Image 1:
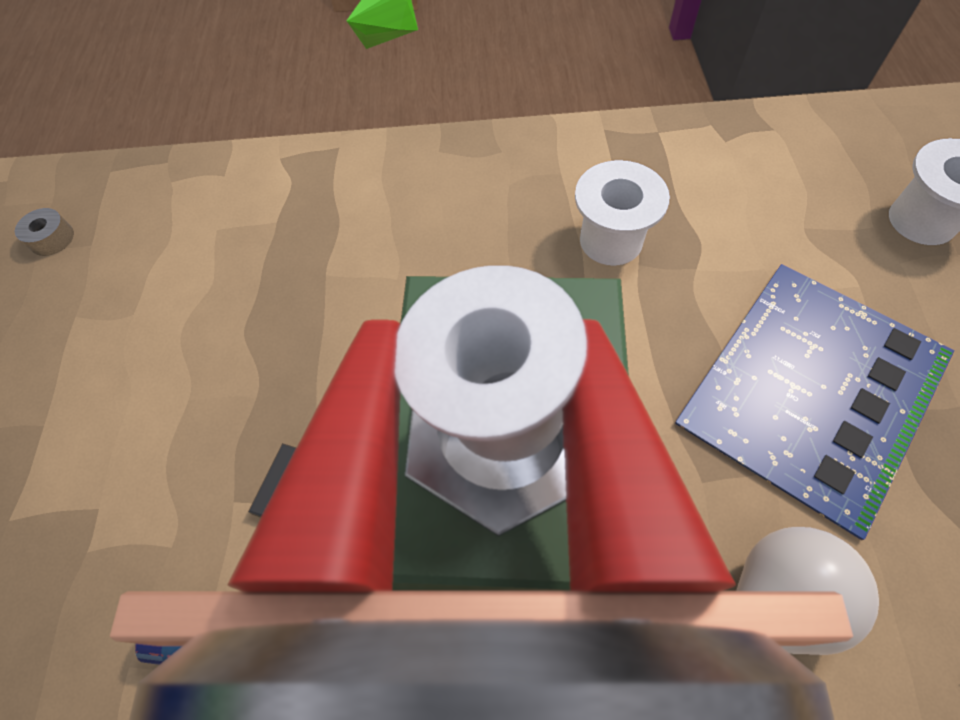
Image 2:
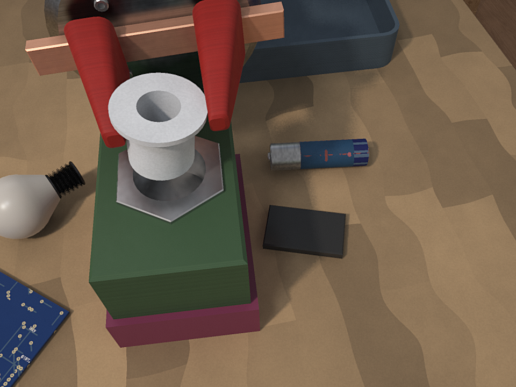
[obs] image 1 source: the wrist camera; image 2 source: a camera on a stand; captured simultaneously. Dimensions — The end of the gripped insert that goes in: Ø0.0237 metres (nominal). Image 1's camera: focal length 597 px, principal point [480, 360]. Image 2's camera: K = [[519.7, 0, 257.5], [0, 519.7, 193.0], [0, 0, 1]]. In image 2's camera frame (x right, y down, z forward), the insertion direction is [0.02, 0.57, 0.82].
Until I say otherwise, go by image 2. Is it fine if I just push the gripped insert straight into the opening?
No. Tilt the gripped insert's tail end 7° to the left, pivoting on its leading end. Then guide it straight in.
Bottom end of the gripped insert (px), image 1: [507, 404]
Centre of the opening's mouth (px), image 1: [502, 425]
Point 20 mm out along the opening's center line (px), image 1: [501, 385]
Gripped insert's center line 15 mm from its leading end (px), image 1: [496, 371]
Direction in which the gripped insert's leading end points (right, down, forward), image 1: [0.17, 0.47, 0.87]
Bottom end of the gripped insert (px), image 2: [161, 154]
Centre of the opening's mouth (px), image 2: [169, 170]
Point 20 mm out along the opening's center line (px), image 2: [160, 136]
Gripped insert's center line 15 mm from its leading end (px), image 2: [160, 126]
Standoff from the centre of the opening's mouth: 10 mm
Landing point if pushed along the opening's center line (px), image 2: [166, 171]
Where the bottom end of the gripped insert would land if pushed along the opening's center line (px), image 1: [507, 424]
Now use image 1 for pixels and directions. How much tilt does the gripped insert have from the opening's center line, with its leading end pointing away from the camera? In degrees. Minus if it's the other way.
0
